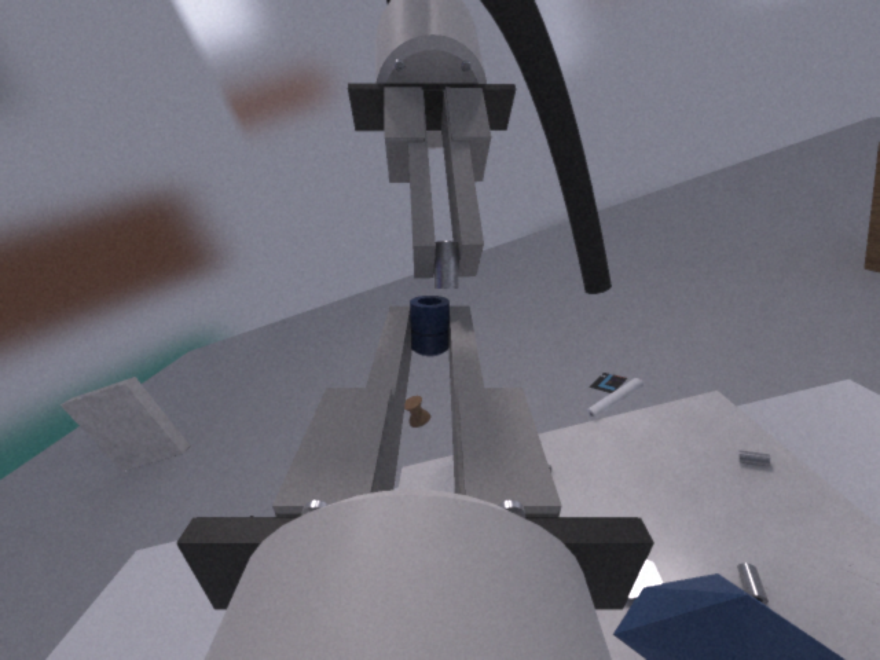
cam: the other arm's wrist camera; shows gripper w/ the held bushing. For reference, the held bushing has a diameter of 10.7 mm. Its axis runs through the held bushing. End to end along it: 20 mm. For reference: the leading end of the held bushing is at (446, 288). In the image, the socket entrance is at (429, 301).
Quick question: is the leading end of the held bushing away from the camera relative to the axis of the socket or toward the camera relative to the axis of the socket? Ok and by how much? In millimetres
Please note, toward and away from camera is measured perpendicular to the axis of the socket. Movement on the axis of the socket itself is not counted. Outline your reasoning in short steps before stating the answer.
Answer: Tip at (446, 288), socket at (429, 301)
Gap along the axis ≈ 5.4 mm
Pushed straight in, it lands at (446, 299)
Its miss has a component of 1.2 px away from the camera
Scale that way ≈ 0.68 px/mm
Offset = 1.2 / 0.68 = 1.8 mm
=> away, 1.8 mm

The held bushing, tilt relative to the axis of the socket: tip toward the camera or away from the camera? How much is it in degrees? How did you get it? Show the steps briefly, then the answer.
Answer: If it were straight, the held bushing would be seen about 74° from end-on
It's seen about 90° from end-on
Its tail end leans 90 - 74 = 16° away from the camera, so its tip points toward the camera
=> toward, 16°
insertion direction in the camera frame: [0.00, 0.92, 0.38]
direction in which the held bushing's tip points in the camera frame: [0.00, 0.99, 0.11]
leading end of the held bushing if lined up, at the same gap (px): (429, 289)
